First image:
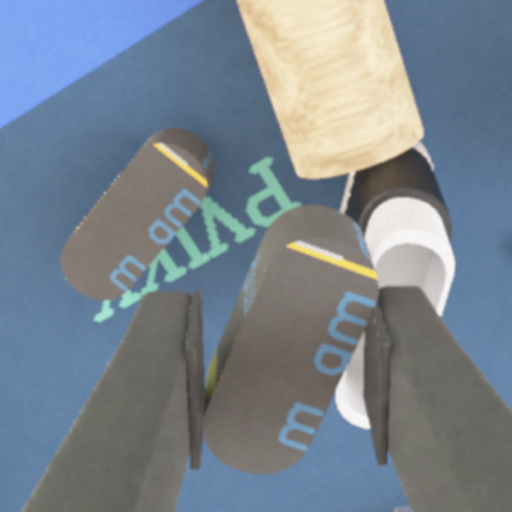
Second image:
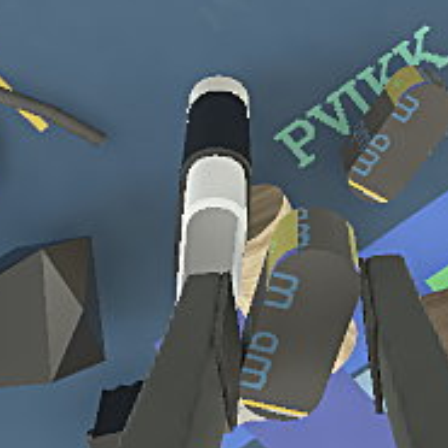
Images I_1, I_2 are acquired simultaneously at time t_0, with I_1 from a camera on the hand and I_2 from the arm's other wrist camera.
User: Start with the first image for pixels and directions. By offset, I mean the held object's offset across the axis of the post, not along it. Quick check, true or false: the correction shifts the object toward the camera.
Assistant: False

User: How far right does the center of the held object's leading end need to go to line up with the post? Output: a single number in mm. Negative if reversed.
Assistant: 20.4

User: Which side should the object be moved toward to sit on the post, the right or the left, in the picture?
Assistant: right

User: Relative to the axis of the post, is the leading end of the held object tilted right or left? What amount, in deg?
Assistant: 5° left

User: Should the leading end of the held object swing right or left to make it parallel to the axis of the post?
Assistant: right

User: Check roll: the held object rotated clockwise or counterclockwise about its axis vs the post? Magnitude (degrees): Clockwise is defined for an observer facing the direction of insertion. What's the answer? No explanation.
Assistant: 9° clockwise

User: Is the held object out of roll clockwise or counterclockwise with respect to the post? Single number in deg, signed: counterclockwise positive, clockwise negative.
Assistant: -9

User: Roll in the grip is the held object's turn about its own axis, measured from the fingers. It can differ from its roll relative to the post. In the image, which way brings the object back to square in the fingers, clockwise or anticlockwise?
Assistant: anticlockwise

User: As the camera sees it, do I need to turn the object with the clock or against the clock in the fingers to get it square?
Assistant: against
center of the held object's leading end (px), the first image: x=285, y=318
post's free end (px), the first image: x=393, y=333
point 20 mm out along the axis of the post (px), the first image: x=400, y=381
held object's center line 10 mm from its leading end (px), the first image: x=287, y=342
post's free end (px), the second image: x=210, y=272
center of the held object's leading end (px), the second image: x=297, y=288
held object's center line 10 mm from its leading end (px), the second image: x=297, y=316
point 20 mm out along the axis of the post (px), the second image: x=207, y=331
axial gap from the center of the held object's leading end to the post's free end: 4.6 mm
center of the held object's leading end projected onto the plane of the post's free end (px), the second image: x=295, y=276
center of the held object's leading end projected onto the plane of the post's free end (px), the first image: x=286, y=308

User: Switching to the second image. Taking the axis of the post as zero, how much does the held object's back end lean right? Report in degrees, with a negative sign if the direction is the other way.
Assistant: -5

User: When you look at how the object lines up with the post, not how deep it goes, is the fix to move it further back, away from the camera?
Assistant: No

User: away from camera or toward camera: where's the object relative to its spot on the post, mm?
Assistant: away from camera, 2.9 mm
